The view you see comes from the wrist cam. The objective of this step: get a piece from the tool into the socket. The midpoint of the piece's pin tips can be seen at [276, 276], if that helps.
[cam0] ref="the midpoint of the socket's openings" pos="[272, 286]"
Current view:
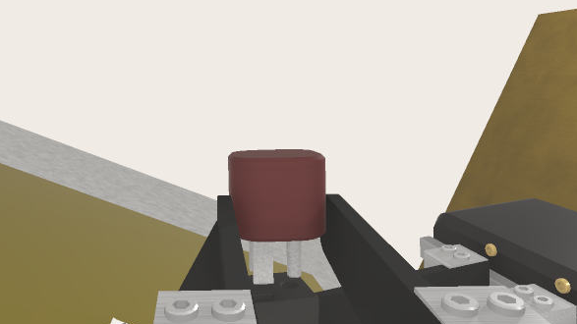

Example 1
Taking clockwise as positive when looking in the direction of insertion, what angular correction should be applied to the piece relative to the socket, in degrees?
-9°
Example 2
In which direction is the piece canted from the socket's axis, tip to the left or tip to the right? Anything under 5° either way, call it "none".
none
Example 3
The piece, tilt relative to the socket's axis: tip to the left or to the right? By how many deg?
Right, 1°
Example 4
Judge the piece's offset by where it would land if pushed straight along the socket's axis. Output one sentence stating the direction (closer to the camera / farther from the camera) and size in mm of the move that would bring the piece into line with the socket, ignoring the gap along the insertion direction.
Move it 2 mm farther from the camera.
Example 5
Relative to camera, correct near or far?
Far
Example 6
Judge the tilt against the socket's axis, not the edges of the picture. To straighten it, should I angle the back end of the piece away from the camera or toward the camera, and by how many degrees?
Toward the camera, 5 degrees
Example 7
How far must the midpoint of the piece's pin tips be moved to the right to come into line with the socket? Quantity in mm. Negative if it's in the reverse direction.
-1
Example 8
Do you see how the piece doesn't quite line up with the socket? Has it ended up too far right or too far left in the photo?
It's ended up too far right.
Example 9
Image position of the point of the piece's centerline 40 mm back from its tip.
[274, 156]
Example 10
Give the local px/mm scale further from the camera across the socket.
1.3
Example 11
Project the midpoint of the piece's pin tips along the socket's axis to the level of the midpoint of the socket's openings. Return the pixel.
[276, 289]
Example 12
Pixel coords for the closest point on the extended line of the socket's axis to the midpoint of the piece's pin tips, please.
[272, 273]
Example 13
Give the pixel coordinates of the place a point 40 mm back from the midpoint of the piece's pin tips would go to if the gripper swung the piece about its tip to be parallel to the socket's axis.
[277, 157]
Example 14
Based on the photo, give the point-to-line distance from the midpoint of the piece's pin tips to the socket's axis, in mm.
2 mm
